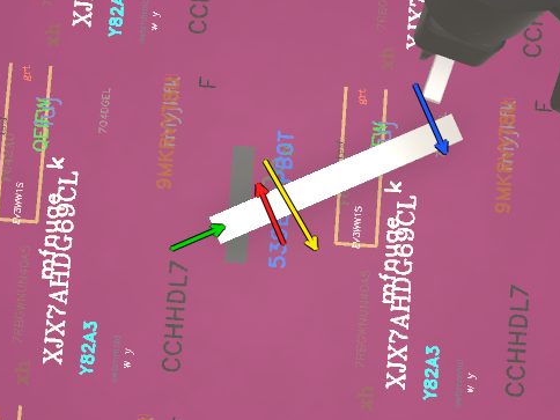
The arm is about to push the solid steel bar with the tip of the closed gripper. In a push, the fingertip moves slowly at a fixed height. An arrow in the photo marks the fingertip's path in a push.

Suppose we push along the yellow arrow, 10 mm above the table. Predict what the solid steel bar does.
It slides, and turns counterclockwise by about 30° (seen from above).
